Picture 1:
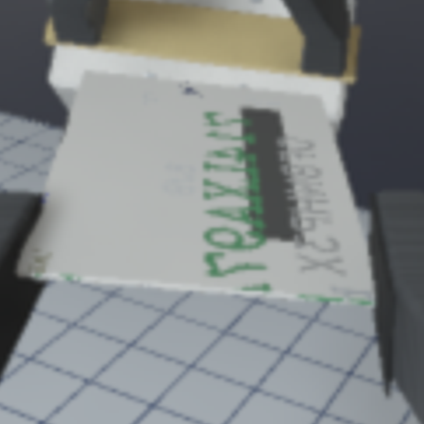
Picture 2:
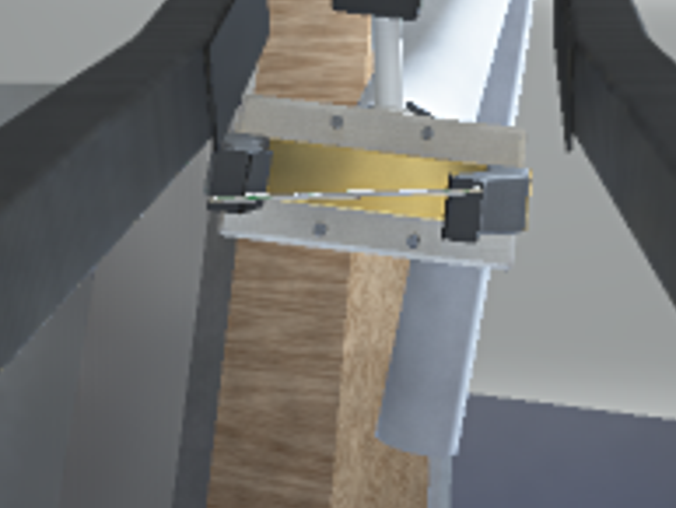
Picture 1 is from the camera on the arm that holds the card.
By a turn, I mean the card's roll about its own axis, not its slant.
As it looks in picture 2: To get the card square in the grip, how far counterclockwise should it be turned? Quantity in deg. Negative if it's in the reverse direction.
-8.4
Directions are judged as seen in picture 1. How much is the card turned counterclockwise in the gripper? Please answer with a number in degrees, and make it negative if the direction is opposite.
-8.4
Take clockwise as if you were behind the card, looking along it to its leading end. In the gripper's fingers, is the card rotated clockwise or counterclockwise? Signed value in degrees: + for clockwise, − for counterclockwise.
8.4
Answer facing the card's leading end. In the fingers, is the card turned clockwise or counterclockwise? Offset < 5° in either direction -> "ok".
Counterclockwise
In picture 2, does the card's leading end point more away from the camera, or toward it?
Toward
